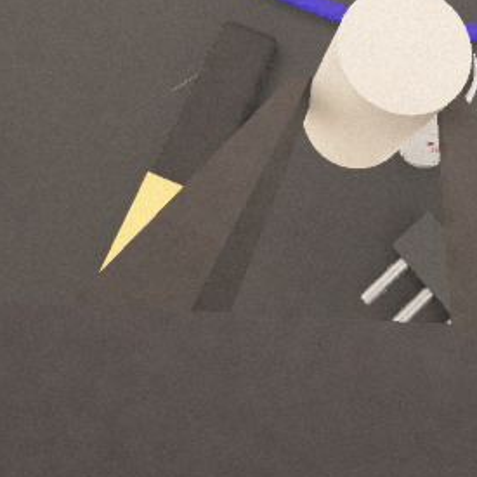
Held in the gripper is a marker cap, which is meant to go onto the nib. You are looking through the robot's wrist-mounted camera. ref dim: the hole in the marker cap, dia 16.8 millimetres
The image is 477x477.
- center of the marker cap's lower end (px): [356, 114]
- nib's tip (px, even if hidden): [442, 53]
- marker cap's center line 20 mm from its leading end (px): [380, 82]
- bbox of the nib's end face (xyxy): [431, 42, 454, 64]
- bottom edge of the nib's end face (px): [442, 65]
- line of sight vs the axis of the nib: 15.0 degrees
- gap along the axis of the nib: 8.6 mm
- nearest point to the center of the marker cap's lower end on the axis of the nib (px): [445, 42]
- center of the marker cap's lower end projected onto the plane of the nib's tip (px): [358, 122]
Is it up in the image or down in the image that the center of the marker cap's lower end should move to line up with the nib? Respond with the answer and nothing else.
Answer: up
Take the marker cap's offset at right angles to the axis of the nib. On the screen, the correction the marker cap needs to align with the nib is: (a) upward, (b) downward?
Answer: (a) upward
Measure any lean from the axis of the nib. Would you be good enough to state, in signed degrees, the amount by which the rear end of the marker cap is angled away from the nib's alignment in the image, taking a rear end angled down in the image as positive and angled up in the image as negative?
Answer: -5.3°
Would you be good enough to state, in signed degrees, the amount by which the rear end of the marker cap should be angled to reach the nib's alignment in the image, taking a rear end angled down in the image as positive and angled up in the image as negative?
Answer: +5.3°
